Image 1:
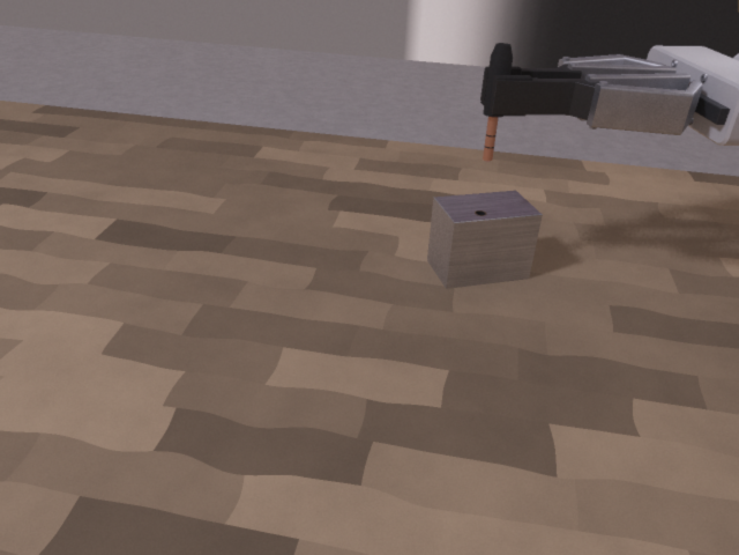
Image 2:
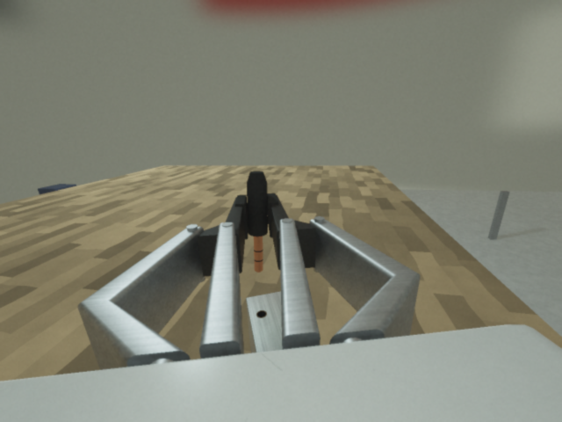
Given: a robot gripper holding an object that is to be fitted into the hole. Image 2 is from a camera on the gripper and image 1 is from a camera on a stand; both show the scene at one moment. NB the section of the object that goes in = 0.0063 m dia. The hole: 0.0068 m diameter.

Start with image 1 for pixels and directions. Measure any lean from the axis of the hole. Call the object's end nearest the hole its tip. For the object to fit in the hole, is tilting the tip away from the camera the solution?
Yes
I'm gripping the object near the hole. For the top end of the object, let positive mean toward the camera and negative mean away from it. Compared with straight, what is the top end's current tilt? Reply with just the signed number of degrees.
-2
